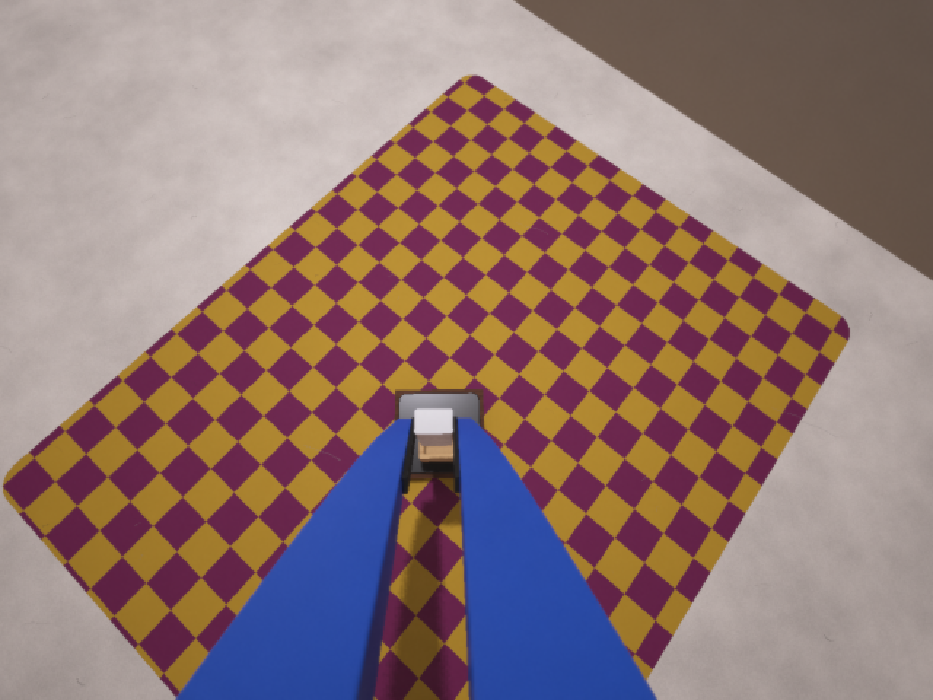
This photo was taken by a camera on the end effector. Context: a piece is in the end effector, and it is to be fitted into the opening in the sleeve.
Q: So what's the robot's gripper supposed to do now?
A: It's lined up and straight, so slide it straight in.
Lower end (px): (436, 435)
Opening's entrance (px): (439, 444)
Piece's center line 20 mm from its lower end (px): (435, 429)
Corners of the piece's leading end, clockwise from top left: (421, 426), (452, 425), (452, 445), (420, 446)
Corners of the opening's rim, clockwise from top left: (424, 434), (453, 433), (454, 454), (423, 454)
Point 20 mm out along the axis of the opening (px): (438, 438)
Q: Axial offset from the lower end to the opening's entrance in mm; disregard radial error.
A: Unclear from nearly end-on: roughly 19 to 44 mm. A side view would help.
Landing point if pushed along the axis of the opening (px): (438, 444)
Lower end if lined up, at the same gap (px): (437, 435)
